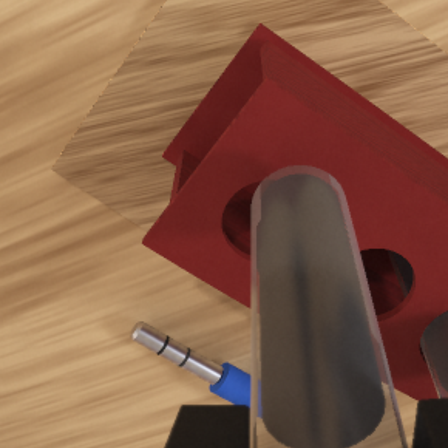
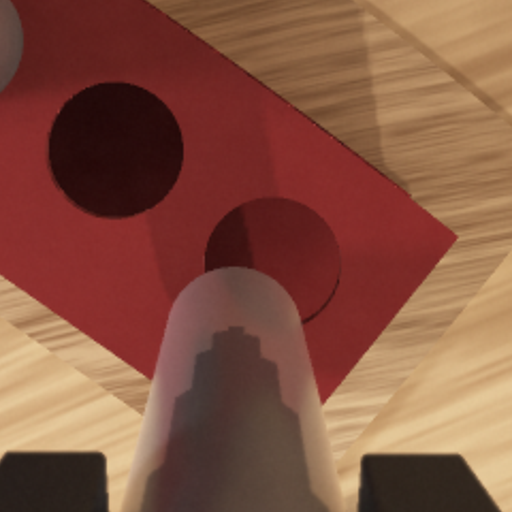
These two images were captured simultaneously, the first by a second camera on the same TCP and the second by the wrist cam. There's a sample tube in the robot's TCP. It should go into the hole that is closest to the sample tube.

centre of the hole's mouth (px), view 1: [269, 223]
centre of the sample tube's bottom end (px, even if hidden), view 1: [298, 206]
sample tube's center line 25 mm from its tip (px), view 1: [307, 279]
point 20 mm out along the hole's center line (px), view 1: [274, 278]
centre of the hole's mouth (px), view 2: [272, 265]
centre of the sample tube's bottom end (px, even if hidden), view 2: [234, 330]
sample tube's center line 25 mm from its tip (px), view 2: [233, 389]
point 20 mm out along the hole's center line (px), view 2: [275, 297]
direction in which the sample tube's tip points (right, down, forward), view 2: [0.03, -0.35, 0.94]
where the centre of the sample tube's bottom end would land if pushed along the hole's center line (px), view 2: [235, 317]
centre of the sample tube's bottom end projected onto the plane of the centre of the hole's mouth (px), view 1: [295, 189]

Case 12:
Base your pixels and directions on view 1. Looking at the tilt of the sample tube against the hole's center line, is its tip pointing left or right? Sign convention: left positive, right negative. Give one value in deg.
-1.1

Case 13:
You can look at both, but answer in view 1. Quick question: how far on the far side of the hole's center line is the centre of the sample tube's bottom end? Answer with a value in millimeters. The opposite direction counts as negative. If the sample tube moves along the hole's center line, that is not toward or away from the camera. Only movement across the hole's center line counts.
-6.7

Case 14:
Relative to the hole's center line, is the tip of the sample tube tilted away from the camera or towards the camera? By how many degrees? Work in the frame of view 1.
0.2 deg away

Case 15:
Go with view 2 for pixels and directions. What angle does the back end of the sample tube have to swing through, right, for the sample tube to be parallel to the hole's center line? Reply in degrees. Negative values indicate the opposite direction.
-1.1
